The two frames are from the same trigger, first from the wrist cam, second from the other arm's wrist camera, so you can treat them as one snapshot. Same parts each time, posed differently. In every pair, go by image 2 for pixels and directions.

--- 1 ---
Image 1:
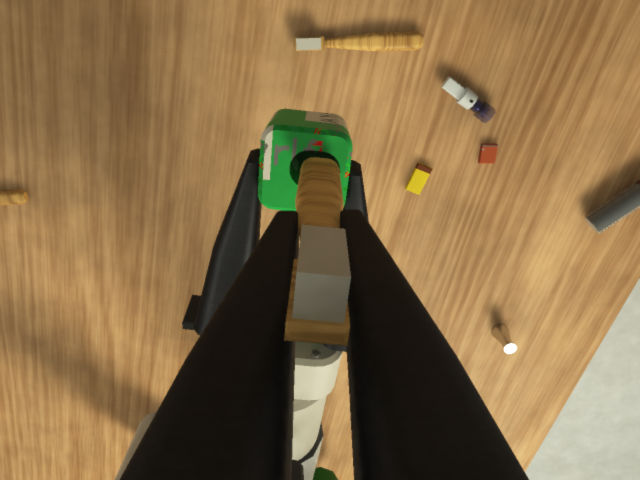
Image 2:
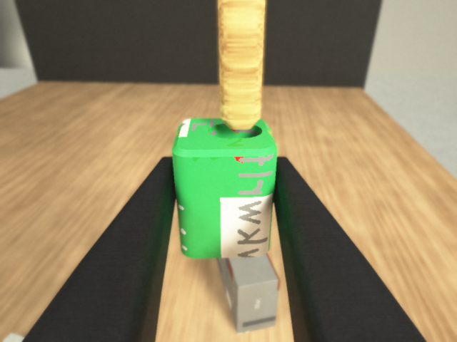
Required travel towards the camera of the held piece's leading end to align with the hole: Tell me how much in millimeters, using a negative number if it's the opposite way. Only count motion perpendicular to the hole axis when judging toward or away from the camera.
1
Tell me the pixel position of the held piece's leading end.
(240, 126)
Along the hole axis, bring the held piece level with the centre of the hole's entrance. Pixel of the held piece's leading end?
(240, 129)
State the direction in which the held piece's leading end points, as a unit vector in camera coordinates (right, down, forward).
[0.01, 0.88, 0.47]

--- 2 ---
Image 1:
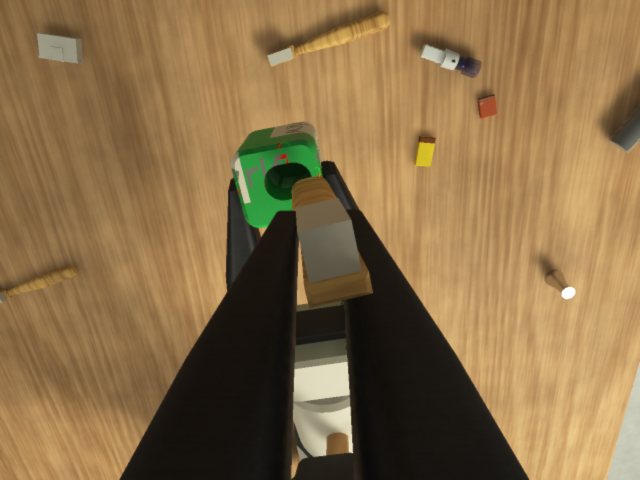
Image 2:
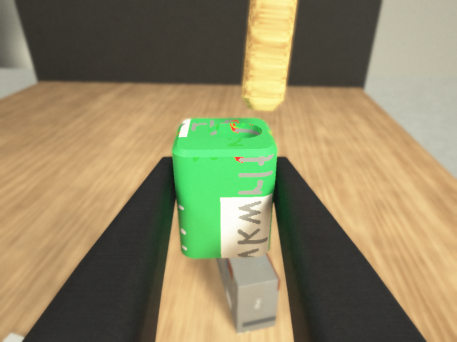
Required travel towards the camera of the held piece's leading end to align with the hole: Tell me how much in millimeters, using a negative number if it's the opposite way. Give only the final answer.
-1
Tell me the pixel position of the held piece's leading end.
(261, 109)
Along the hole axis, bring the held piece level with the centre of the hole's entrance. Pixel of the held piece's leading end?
(259, 132)
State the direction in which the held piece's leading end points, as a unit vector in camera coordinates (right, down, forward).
[-0.08, 0.94, 0.34]

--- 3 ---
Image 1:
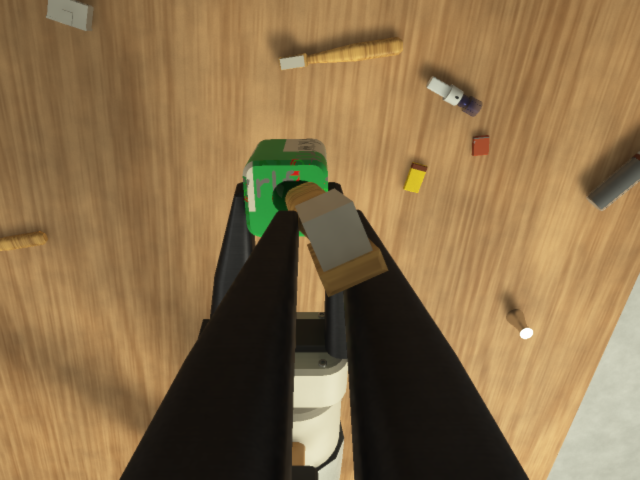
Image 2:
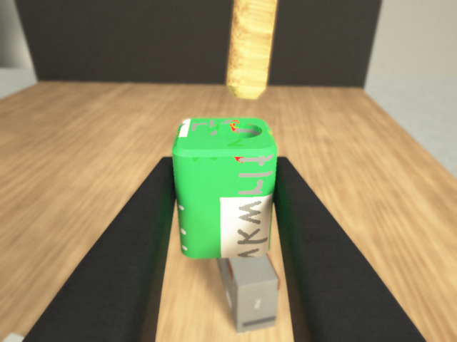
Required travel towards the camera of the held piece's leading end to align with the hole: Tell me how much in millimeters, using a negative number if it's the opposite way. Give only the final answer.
5
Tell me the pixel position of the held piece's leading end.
(244, 97)
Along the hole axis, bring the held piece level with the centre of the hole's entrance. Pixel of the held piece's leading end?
(244, 126)
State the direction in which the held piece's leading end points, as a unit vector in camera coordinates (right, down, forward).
[-0.10, 0.96, 0.28]
